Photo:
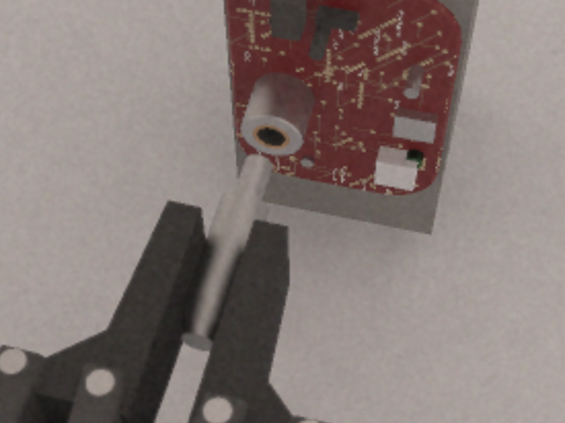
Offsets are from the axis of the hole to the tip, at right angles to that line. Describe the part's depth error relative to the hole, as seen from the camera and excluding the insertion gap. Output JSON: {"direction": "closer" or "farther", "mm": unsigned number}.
{"direction": "closer", "mm": 15.8}
